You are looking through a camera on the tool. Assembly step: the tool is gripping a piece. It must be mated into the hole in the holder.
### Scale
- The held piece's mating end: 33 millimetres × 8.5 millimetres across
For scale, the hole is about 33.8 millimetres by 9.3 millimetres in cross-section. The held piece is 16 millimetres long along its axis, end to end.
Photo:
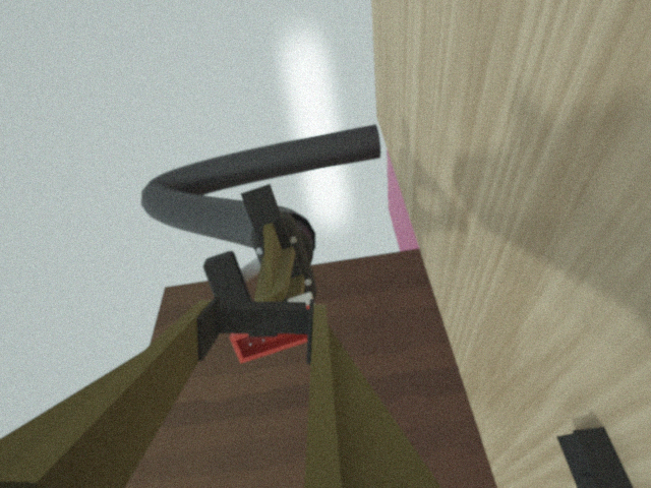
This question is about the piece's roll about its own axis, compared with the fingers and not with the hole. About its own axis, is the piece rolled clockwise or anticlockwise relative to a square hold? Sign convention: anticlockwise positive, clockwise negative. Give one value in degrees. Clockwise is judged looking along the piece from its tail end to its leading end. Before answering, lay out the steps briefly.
Across its leading end, its midline runs from (225, 310) to (305, 312)
Square in the fingers, that would run from (225, 310) to (305, 312)
So it's rolled about 0°
=> 0
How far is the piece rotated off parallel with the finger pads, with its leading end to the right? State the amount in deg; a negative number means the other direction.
-4
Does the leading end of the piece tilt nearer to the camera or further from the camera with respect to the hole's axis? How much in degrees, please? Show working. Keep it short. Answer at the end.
If it were straight, the piece would be seen about 24° from end-on
It's seen about 14° from end-on
Its tail end leans 24 - 14 = 10° nearer to the camera, so its leading end points further from the camera
=> Further, 10°
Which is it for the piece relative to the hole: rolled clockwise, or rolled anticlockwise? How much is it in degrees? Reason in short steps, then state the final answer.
Across its leading end, its midline runs from (225, 310) to (305, 312)
Matched to the hole, that would run from (227, 324) to (303, 298)
So it's rolled about 20° clockwise
=> Clockwise, 20°
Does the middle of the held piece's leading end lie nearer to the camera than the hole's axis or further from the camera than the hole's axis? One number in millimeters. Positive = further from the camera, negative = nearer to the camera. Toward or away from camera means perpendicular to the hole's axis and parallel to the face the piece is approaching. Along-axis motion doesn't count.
-13.3
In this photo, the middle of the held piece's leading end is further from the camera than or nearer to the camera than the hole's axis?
Nearer
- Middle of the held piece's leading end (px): (265, 311)
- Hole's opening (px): (276, 337)
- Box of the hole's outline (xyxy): [235, 316, 316, 358]
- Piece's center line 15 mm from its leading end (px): (262, 320)
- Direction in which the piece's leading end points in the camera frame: [-0.08, -0.04, 1.00]
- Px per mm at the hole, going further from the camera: 2.1
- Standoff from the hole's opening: 4.4 mm
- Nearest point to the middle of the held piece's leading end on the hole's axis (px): (275, 342)
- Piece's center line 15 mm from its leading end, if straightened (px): (261, 328)
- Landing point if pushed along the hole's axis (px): (266, 307)
